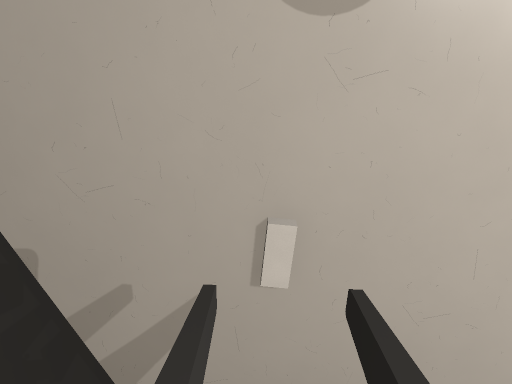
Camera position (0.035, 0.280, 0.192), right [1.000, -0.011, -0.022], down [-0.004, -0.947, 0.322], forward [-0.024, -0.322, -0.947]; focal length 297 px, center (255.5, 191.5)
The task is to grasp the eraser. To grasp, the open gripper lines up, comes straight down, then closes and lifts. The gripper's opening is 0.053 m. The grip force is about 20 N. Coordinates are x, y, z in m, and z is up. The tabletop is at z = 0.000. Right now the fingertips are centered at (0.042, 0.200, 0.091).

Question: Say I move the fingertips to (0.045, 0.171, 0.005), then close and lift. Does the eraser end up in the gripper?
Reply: Yes.

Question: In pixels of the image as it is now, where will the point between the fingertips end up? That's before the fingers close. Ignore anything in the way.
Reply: (277, 252)
